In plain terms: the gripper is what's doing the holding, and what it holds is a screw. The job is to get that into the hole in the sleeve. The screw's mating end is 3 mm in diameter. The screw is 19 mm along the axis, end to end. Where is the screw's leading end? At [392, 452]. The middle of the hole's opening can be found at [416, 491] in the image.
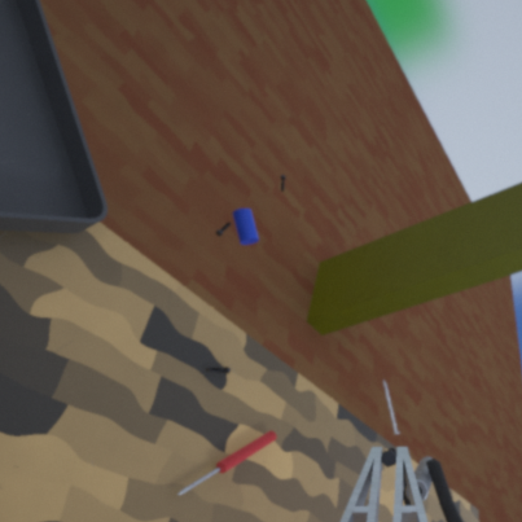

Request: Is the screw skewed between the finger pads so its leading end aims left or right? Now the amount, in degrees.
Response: 0 degrees
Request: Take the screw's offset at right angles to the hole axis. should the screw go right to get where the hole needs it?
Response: yes
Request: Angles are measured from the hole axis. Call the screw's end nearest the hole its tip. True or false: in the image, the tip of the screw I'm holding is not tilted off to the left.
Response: False
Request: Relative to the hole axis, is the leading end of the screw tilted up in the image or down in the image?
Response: Down
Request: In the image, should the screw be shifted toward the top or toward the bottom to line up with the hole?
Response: Toward the bottom
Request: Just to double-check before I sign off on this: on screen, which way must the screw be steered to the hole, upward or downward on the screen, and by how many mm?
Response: Downward, 14 mm
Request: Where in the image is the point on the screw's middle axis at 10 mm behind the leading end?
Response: [390, 455]
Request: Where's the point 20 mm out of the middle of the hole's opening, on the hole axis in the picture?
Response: [408, 508]
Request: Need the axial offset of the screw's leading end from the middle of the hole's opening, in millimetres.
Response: 4 mm
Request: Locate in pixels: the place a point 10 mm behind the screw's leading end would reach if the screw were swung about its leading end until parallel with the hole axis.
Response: [386, 457]
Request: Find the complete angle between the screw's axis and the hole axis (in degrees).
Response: 8 degrees
